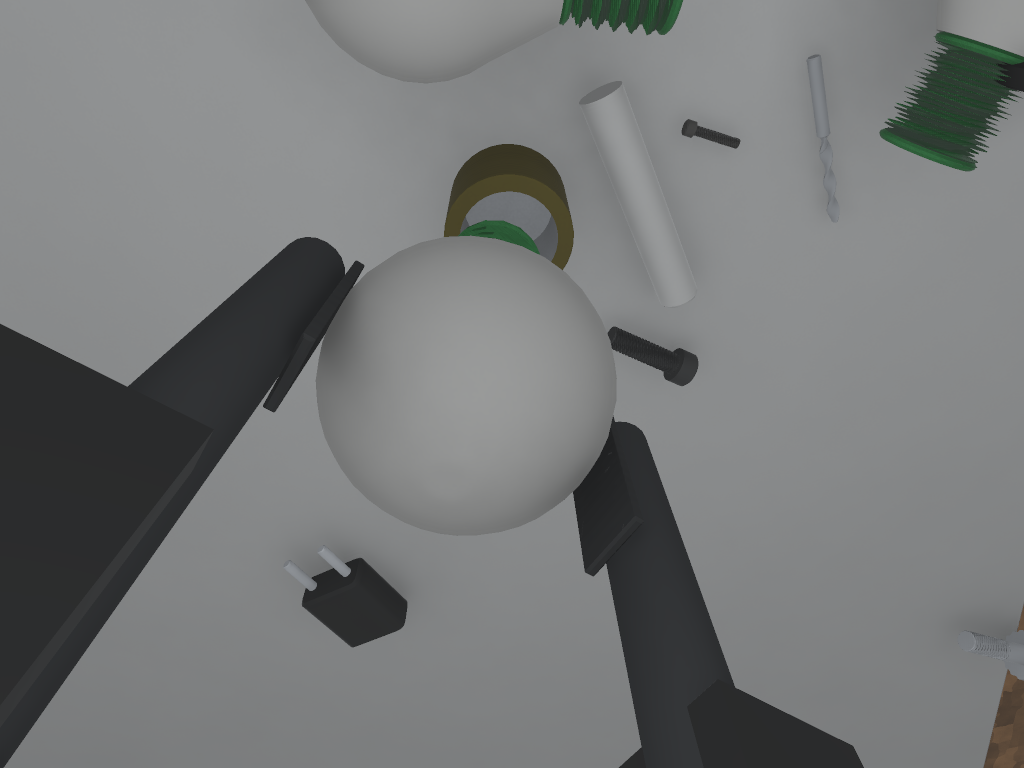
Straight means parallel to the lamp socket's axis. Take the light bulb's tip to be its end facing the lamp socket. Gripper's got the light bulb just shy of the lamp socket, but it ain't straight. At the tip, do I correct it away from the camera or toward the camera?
Toward
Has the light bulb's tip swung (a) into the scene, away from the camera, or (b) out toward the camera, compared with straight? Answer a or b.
a
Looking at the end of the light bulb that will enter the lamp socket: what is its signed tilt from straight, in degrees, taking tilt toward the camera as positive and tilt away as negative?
-2.2°
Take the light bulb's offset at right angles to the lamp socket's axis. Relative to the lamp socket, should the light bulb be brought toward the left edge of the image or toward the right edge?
It should be brought toward the right edge.
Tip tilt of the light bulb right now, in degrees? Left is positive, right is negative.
-4.3°
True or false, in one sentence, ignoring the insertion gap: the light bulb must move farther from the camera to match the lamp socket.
False, it must not move farther from the camera.
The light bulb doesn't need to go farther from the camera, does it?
No, it doesn't.
